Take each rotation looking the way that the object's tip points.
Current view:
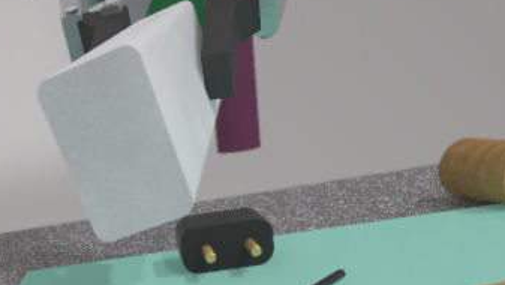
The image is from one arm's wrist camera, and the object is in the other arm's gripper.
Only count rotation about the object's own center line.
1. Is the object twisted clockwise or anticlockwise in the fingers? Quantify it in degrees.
13° clockwise
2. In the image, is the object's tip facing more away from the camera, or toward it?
toward
